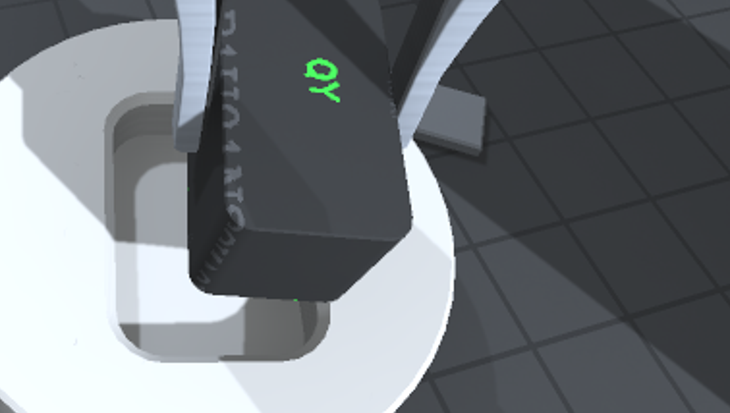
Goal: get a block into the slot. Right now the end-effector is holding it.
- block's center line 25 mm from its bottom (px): (309, 95)

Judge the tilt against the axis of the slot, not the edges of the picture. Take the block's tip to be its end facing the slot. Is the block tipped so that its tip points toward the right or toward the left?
Its tip points toward the left.

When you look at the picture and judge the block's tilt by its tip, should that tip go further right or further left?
The tip should go further right.

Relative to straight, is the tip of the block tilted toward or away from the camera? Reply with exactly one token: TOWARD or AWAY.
AWAY

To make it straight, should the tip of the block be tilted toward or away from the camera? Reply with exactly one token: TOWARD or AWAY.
TOWARD
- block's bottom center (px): (261, 175)

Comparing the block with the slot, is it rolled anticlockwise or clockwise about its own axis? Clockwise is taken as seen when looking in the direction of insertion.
clockwise

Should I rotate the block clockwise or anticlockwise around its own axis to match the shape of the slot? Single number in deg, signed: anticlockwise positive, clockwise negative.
3
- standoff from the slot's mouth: 10.7 mm
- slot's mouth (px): (209, 212)

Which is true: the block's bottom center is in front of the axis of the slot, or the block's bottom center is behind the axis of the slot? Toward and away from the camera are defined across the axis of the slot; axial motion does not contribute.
behind
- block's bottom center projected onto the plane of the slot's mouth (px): (250, 209)

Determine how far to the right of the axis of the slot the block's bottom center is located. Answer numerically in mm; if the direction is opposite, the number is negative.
6.6

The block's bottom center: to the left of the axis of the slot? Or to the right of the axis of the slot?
right

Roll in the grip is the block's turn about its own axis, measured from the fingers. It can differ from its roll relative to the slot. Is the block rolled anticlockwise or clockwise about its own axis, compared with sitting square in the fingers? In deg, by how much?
clockwise, 3°

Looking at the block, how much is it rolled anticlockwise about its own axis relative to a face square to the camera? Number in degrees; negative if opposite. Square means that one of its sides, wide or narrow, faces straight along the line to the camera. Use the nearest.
30
